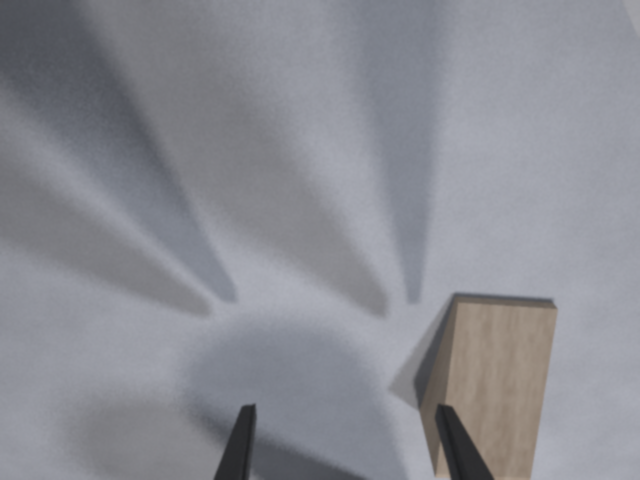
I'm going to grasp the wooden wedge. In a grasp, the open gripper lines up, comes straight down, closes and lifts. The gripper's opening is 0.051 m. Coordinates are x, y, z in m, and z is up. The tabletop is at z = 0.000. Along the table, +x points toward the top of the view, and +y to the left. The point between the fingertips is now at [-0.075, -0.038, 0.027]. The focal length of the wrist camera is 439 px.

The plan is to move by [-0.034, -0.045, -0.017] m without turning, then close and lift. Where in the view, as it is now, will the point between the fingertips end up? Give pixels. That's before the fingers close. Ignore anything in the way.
[466, 429]

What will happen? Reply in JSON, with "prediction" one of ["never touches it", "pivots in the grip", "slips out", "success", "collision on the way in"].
{"prediction": "success"}
